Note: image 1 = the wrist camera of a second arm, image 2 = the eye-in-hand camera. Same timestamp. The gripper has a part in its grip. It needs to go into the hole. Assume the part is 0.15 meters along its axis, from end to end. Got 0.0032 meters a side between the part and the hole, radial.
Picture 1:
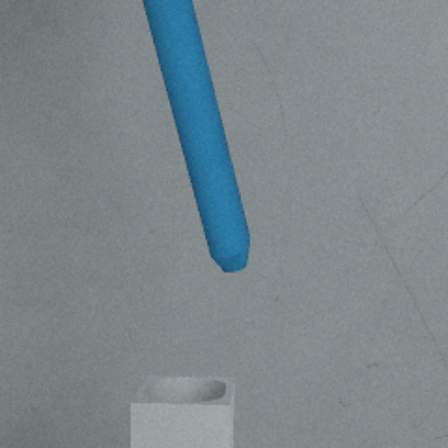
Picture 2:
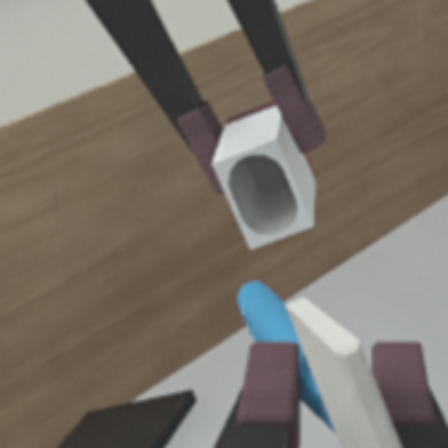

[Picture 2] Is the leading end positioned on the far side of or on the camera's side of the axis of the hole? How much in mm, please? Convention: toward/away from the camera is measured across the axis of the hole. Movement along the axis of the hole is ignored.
Far side, 20 mm

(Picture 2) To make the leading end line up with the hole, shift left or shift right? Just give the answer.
Left

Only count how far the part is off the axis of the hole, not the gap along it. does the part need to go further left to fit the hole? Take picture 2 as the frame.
yes

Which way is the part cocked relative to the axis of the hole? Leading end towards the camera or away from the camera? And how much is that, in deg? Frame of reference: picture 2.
Away, 18.7°

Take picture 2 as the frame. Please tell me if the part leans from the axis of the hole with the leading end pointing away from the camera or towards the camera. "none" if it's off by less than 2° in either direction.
Away

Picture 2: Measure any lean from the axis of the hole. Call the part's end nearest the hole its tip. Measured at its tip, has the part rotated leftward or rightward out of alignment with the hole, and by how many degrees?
Leftward, 5.8°

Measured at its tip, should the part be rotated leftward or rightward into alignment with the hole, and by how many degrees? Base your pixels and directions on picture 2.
Rightward, 5.8°

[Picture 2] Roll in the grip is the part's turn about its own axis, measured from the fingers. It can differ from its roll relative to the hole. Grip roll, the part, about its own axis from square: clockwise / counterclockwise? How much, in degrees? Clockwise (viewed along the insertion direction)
Counterclockwise, 21.3°
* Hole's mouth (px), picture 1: (186, 389)
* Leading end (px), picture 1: (235, 265)
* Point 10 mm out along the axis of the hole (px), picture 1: (186, 332)
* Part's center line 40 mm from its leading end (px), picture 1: (180, 50)
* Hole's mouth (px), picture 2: (263, 195)
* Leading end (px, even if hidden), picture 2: (258, 310)
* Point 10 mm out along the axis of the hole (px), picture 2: (260, 208)
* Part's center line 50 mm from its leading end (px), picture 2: (283, 342)
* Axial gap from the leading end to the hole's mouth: 20 mm
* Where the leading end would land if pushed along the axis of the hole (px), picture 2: (263, 276)
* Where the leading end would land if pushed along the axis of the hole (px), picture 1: (233, 369)

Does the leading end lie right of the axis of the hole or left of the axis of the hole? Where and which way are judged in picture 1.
Right

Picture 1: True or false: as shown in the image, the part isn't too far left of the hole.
True
